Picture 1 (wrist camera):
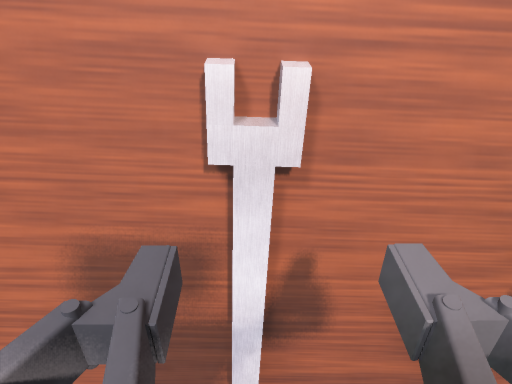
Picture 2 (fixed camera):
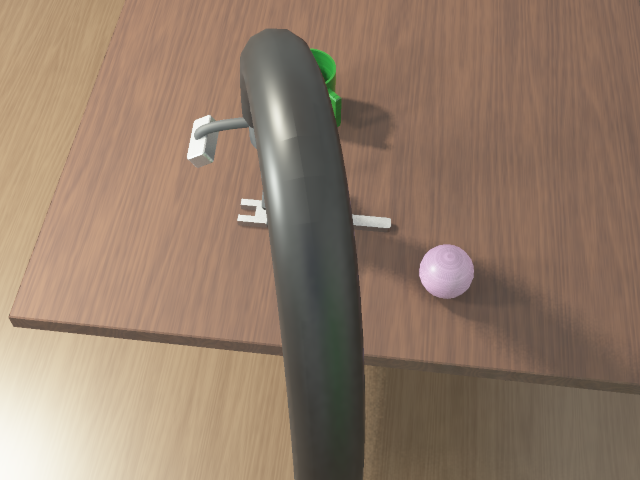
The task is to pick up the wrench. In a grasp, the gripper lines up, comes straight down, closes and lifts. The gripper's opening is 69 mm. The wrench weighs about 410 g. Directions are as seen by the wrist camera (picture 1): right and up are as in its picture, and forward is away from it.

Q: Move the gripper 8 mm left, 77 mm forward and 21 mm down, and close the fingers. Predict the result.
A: It's held firmly, and lifts cleanly.

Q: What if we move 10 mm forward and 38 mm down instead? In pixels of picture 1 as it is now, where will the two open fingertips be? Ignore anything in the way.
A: (185, 361) and (372, 359)

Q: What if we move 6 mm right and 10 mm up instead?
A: (198, 235) and (400, 234)
